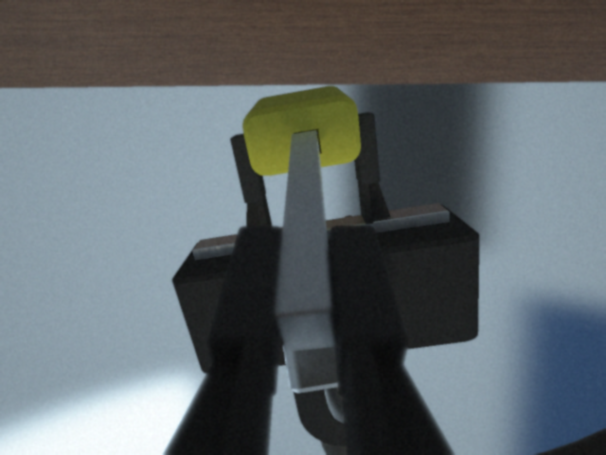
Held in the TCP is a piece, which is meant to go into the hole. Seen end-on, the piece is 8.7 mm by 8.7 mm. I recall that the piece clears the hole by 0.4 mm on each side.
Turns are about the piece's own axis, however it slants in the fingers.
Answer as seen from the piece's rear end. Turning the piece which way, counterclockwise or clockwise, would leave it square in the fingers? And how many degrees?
clockwise, 8.7°

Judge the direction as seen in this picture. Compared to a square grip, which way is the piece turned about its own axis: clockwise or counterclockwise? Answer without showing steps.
counterclockwise

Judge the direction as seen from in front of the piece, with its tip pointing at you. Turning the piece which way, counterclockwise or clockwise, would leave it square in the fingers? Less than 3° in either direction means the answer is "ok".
counterclockwise
